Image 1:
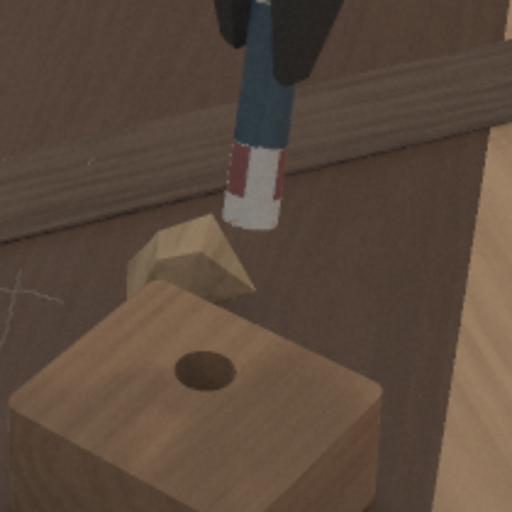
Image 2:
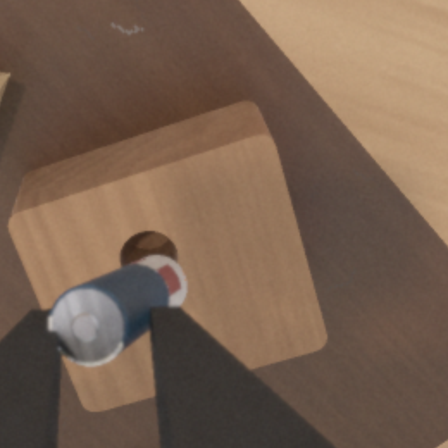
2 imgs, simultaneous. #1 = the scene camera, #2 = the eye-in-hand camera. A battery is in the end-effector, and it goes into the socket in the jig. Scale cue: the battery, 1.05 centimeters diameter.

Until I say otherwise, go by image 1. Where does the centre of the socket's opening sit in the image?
(205, 370)
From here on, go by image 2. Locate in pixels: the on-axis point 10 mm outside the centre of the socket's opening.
(149, 278)
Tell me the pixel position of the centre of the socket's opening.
(148, 258)
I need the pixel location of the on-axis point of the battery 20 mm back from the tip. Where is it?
(130, 300)
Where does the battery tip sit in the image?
(157, 285)
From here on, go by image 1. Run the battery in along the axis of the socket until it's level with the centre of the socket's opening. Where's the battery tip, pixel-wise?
(244, 357)
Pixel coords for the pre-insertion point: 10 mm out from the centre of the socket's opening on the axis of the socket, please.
(205, 331)
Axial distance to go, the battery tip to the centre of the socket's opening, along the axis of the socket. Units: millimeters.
32.9 mm
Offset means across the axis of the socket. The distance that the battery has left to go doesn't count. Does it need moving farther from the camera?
No.
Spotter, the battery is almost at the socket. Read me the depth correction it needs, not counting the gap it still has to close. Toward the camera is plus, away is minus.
+4.8 mm
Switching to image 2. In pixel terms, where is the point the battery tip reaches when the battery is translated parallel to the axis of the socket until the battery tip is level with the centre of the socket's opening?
(153, 216)
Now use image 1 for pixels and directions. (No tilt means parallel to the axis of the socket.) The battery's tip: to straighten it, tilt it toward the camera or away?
Away, by 21°.
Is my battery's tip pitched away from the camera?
No.
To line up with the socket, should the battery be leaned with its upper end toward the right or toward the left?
Its upper end should be leaned toward the left.
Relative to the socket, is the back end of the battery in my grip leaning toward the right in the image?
Yes
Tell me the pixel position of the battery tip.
(249, 223)
